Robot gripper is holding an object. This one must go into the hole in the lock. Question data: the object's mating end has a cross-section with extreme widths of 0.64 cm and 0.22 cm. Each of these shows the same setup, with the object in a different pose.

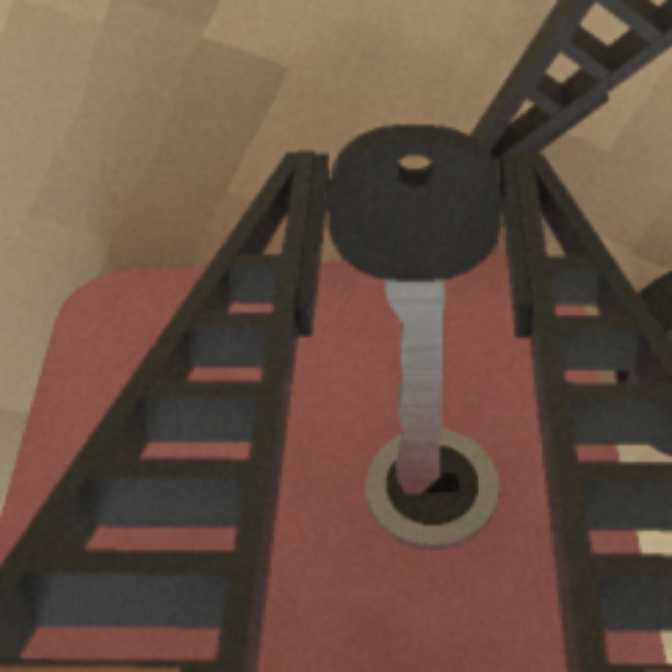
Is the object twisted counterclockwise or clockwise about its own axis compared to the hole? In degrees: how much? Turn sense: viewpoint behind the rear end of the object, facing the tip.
3° clockwise
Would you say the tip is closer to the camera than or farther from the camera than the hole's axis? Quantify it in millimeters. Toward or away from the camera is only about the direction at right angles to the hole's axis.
8.6 mm closer
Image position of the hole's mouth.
[432, 483]

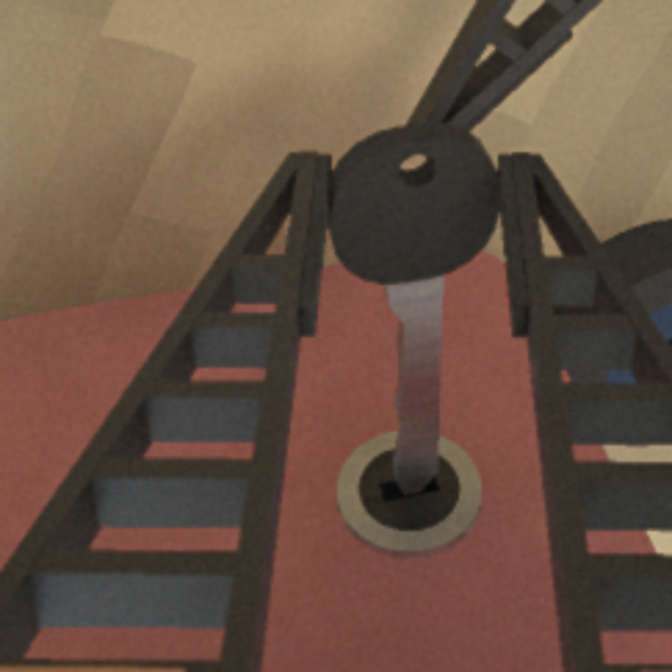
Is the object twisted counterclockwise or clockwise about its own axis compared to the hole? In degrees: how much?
0°
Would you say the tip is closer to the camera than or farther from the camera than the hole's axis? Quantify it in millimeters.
0.0 mm
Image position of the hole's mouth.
[409, 487]

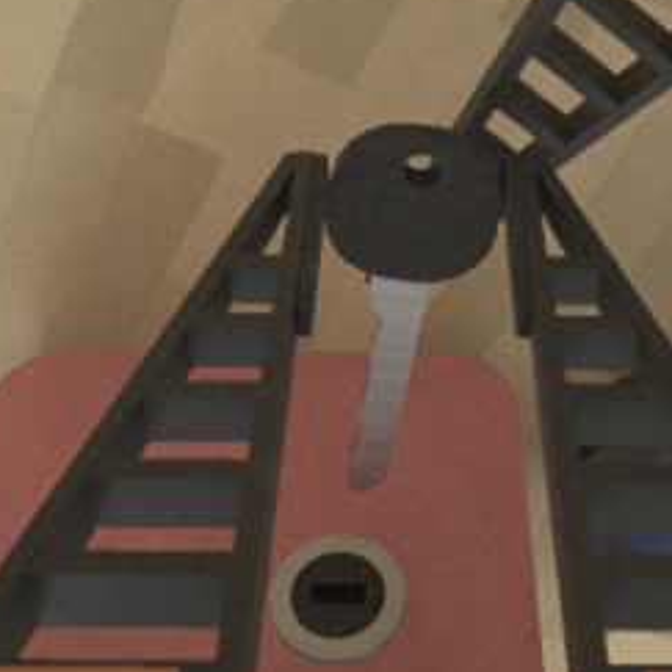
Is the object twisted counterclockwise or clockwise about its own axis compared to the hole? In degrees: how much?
0°
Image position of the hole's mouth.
[338, 593]

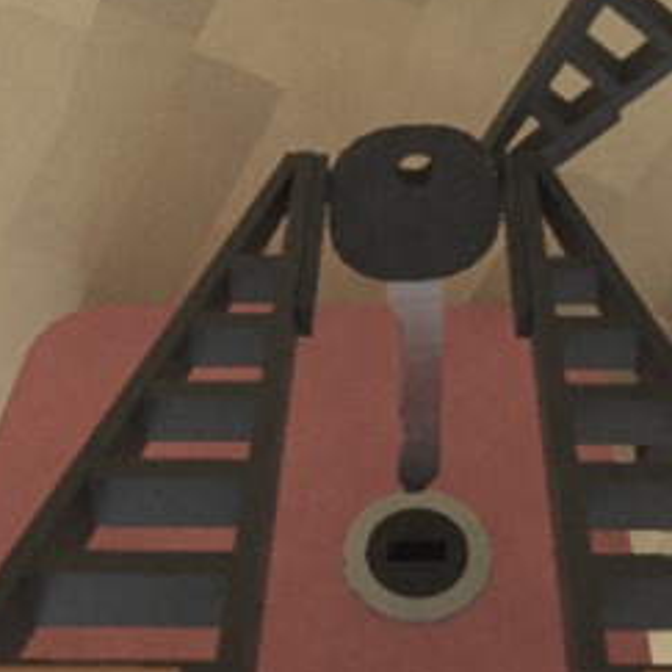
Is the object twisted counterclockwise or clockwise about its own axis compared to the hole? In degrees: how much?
6° counterclockwise
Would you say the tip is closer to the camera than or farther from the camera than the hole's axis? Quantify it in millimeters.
5.8 mm farther
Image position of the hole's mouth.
[417, 551]

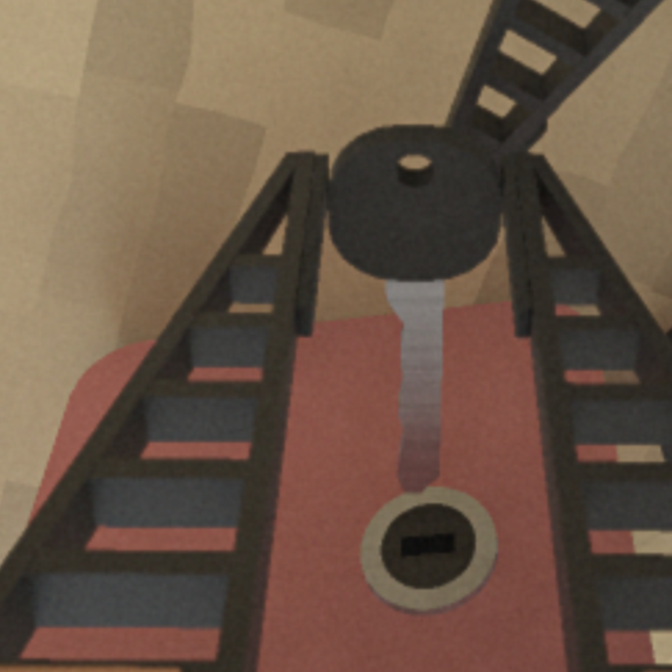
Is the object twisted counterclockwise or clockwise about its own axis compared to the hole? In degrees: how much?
0°
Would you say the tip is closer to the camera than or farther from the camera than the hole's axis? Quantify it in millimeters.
1.5 mm closer
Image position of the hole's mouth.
[428, 544]
